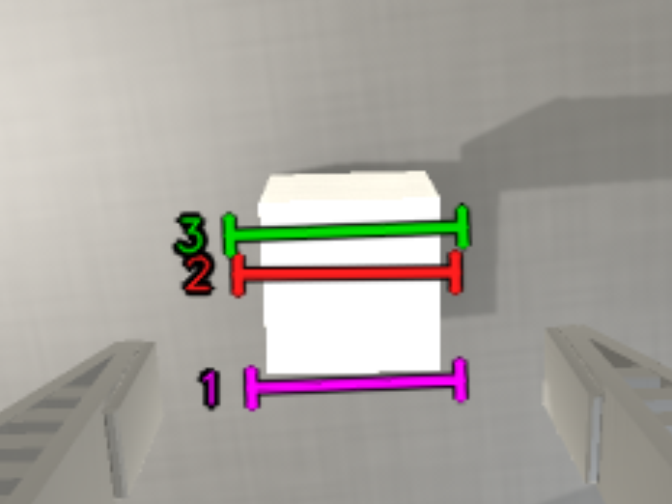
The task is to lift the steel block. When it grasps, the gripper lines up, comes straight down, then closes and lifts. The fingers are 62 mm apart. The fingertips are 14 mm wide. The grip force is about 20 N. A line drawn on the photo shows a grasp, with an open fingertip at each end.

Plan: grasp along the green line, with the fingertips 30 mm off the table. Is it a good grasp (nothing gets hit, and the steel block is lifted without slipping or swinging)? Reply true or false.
true
